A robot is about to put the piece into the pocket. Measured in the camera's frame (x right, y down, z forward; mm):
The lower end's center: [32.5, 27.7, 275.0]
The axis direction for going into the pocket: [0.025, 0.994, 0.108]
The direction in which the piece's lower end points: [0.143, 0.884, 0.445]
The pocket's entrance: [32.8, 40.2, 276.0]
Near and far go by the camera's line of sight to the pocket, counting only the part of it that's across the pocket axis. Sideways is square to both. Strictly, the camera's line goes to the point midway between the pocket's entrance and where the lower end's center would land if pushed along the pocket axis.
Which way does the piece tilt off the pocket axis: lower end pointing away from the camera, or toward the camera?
Away
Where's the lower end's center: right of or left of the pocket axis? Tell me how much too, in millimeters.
0.0 mm
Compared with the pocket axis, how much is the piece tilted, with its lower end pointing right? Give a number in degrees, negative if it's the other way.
+5
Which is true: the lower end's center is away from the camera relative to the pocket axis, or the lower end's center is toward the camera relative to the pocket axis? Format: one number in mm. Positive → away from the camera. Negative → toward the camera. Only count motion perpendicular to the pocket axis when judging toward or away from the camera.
+0.3
